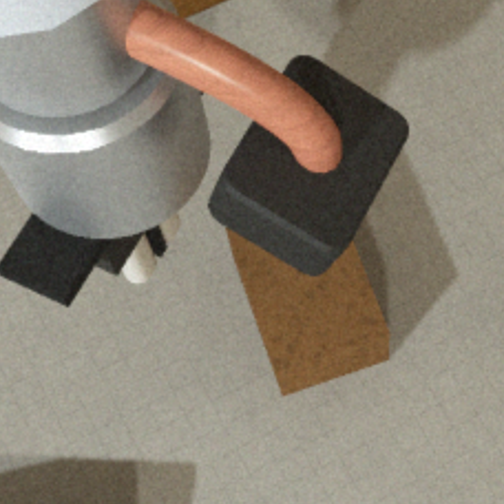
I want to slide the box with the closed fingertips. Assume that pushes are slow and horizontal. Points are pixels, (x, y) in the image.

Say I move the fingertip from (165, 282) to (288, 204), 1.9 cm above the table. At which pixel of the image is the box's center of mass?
(308, 295)

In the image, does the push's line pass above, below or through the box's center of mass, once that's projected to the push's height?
Above it

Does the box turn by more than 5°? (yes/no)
yes
